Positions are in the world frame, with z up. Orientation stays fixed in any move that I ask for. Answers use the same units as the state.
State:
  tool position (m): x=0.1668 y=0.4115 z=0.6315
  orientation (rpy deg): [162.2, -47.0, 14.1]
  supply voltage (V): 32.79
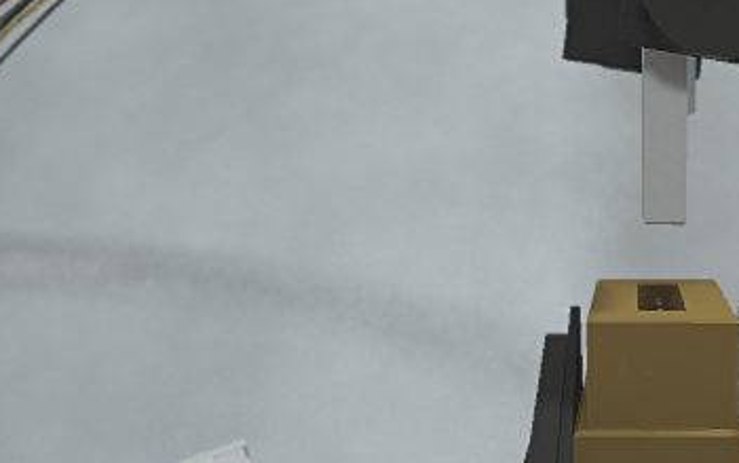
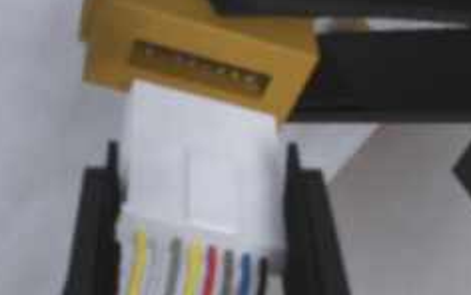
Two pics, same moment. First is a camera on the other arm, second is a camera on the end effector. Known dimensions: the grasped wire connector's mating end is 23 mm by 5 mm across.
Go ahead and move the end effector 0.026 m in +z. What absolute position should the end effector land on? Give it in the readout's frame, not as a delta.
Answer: x=0.1668 y=0.4115 z=0.6575
